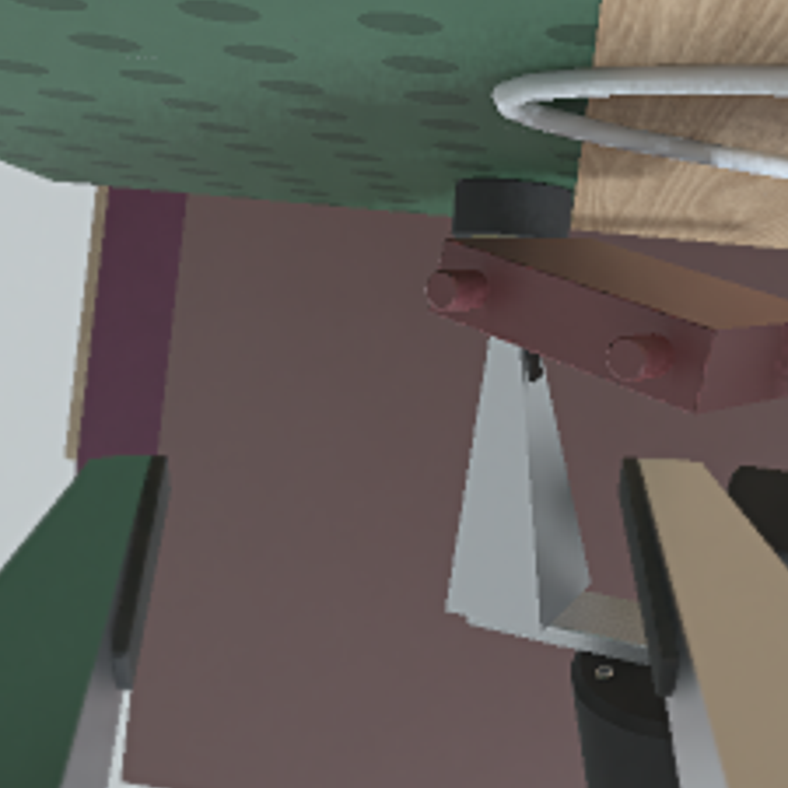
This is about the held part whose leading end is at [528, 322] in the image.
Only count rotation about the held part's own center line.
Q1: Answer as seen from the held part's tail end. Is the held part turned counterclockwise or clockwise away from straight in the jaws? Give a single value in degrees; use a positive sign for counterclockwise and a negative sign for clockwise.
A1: 13.9

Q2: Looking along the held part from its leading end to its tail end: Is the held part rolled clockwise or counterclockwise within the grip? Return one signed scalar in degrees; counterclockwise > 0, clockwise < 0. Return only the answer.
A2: -13.9

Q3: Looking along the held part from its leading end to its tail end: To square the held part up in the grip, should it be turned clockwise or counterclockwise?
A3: Counterclockwise

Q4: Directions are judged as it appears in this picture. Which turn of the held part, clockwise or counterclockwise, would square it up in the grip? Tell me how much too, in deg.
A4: Counterclockwise, 13.9°
